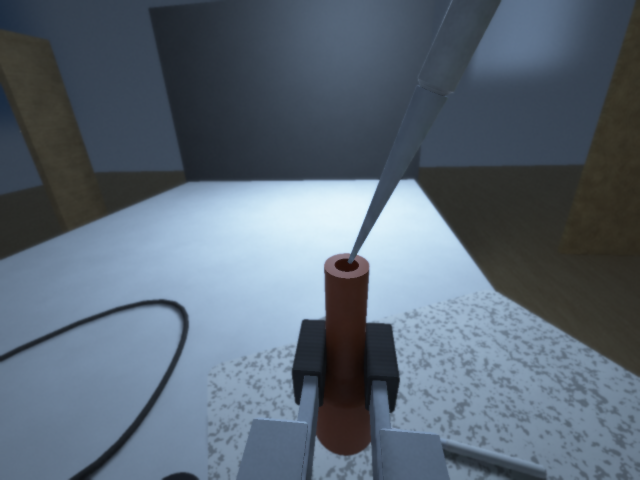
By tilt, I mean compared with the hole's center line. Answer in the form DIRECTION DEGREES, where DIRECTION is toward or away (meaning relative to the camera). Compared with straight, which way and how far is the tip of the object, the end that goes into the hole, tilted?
away 6
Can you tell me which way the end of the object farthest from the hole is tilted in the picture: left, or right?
Right
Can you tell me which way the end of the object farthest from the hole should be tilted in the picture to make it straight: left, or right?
Left
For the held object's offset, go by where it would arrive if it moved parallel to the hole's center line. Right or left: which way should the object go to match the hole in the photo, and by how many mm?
Left, 0.8 mm
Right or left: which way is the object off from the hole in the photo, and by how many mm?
Right, 0.8 mm
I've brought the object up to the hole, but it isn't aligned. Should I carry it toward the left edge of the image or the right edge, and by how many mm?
The left edge, 0.8 mm
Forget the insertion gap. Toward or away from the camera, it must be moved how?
Away from the camera
